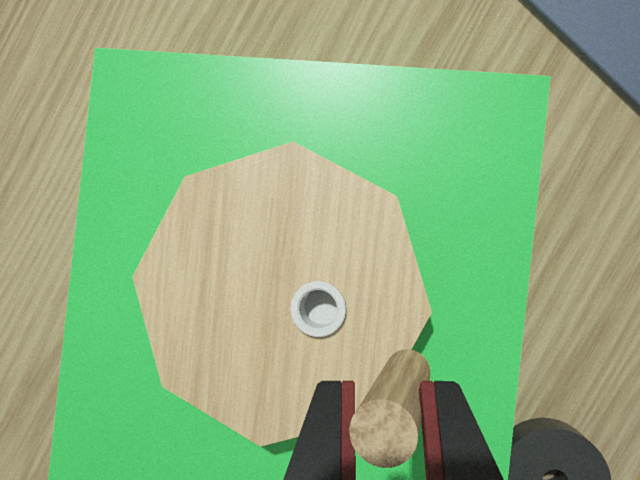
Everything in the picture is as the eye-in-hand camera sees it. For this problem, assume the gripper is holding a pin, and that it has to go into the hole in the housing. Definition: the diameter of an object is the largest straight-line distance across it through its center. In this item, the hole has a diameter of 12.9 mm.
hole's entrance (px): (317, 309)
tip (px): (407, 371)
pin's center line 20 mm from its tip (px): (399, 393)
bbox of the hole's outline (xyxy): [298, 290, 336, 328]
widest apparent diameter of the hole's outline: 39 px
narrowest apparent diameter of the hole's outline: 38 px
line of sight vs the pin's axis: 14°
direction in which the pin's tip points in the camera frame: [0.24, 0.01, 0.97]

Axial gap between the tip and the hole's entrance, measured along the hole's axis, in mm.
Unclear when looking along the axis: probably 40 to 59 mm. A side view would help.
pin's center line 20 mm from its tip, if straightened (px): (411, 393)
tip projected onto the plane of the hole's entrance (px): (402, 340)

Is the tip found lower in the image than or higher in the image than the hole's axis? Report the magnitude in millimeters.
9.9 mm lower

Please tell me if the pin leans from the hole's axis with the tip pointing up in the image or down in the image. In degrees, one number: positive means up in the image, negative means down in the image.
0

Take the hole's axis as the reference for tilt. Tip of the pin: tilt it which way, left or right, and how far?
7° to the left
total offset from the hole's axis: 29.8 mm
